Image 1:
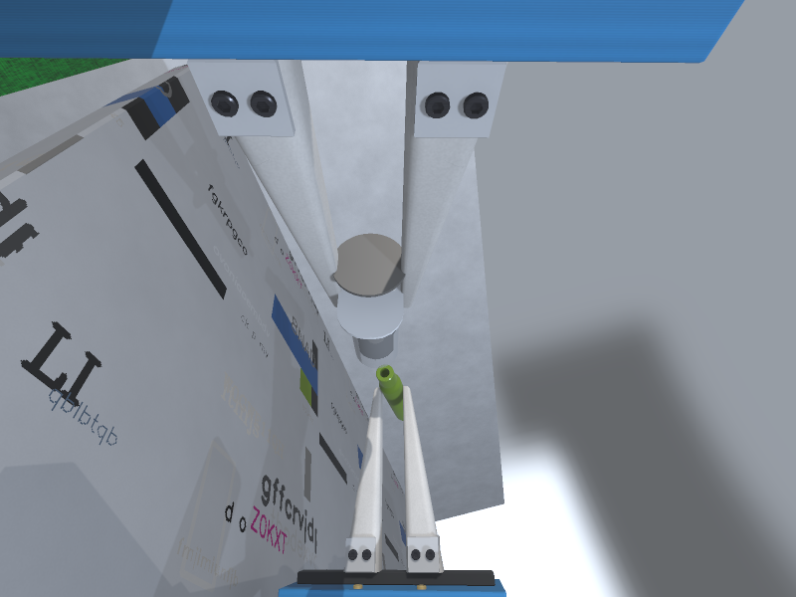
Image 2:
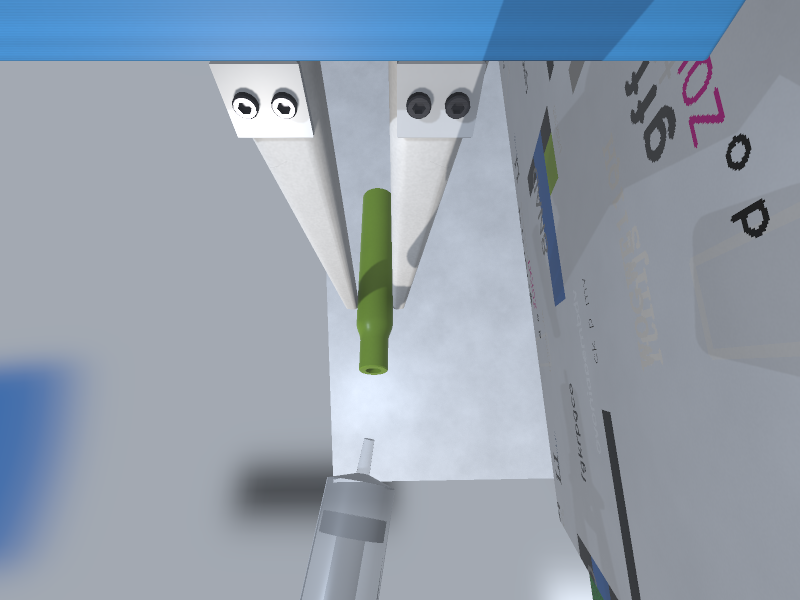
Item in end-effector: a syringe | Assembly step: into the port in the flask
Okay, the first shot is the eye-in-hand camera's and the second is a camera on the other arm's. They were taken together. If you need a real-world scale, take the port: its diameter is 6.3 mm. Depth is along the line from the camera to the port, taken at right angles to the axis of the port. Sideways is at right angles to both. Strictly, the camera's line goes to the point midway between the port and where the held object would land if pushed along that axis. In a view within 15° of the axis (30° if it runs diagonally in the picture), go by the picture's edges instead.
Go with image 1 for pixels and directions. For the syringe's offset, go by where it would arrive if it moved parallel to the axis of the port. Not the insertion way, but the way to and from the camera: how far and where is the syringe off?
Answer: 1.2 mm too close to the camera
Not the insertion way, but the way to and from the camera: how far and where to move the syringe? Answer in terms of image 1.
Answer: 1.2 mm farther from the camera
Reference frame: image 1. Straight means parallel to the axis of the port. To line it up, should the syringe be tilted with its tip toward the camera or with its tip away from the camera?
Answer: Tilt it 5° with its tip toward the camera.
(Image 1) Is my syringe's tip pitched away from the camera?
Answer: Yes.
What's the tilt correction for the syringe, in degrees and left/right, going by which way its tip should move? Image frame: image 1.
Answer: 8° right
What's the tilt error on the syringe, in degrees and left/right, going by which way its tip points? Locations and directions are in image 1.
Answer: 8° left
